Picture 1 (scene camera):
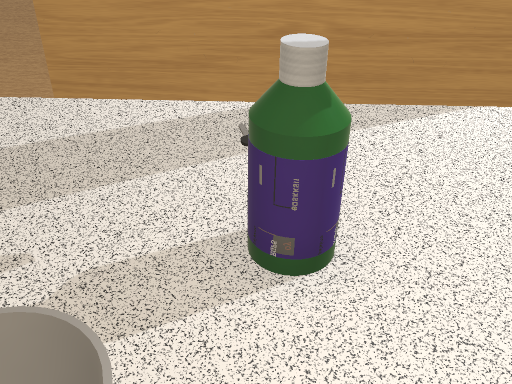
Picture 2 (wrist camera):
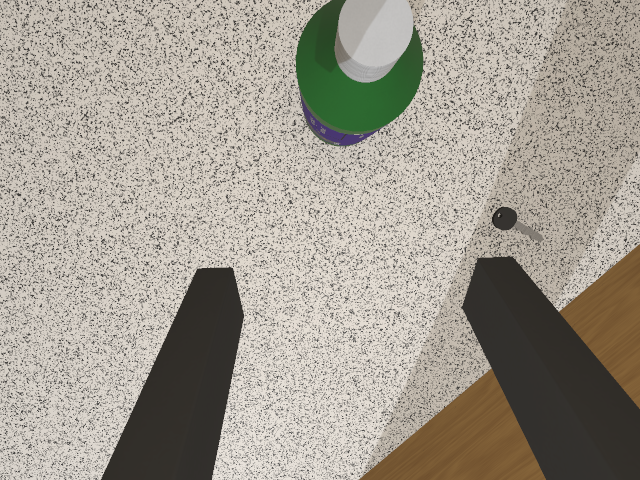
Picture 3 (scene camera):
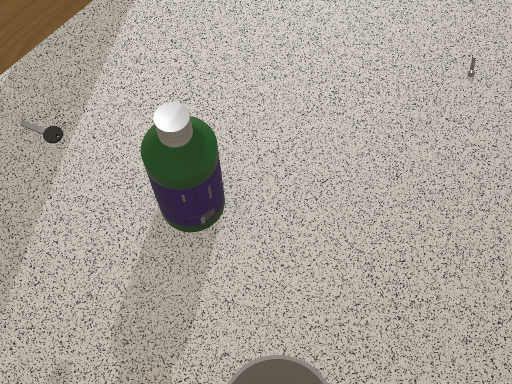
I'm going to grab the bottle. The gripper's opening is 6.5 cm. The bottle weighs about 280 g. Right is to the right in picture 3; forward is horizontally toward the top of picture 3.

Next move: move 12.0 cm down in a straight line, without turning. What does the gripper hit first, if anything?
Nothing
